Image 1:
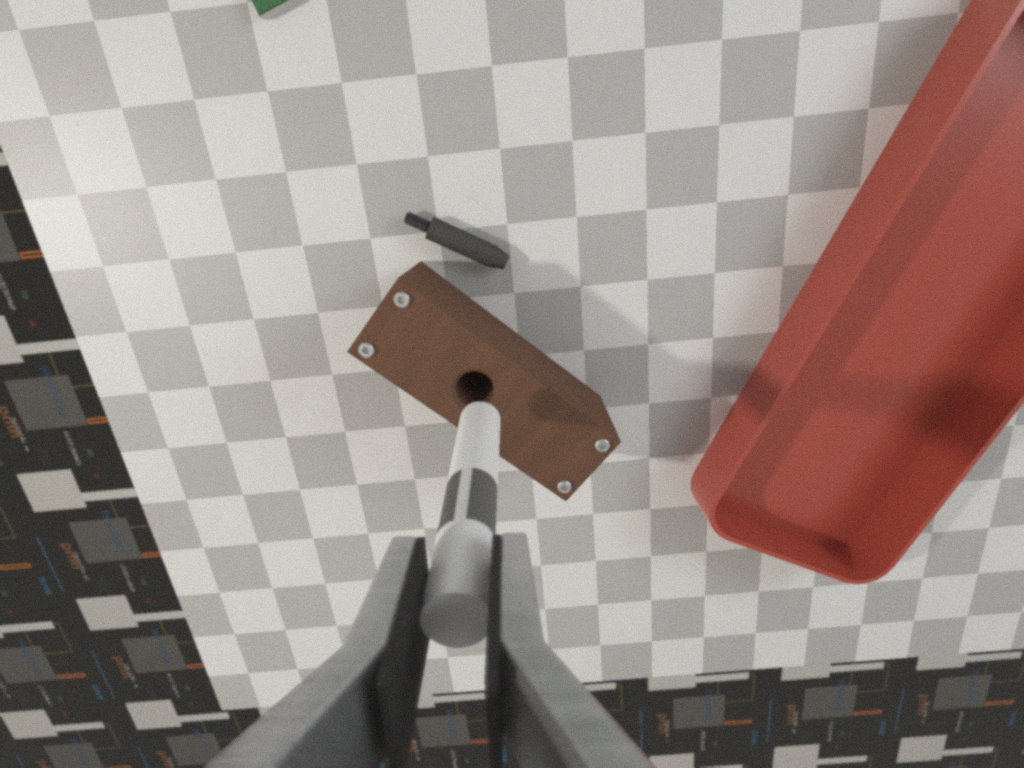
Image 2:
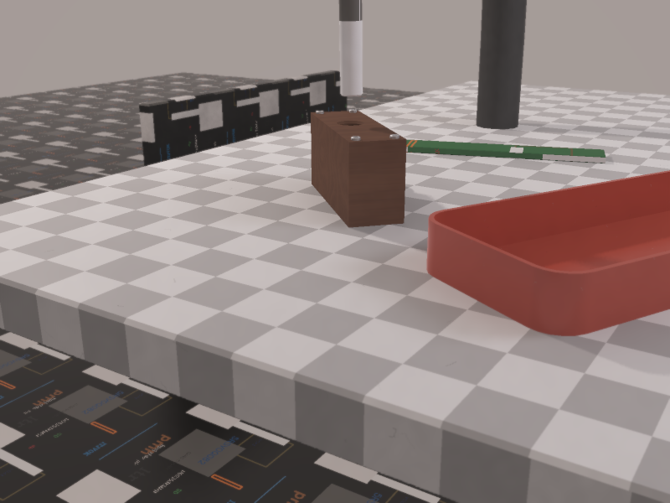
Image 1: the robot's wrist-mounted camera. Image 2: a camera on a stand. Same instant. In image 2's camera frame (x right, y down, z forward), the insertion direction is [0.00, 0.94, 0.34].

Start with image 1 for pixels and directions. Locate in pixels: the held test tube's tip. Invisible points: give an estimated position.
[480, 418]

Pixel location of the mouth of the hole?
[474, 390]

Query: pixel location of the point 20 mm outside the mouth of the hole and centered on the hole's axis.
[470, 410]

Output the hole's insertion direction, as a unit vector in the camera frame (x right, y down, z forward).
[0.00, -0.34, 0.94]

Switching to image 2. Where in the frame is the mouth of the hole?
[350, 123]

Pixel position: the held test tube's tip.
[351, 94]

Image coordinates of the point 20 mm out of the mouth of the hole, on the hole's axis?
[350, 91]

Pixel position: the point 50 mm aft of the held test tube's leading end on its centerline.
[350, 12]

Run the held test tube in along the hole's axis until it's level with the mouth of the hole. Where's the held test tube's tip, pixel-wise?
[351, 124]

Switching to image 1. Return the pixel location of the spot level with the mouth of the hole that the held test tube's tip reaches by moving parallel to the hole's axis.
[483, 399]

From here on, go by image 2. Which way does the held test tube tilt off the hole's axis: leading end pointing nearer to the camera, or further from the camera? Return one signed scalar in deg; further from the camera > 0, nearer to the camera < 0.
1.4

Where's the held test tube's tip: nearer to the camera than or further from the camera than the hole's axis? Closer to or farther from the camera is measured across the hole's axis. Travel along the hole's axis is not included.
nearer
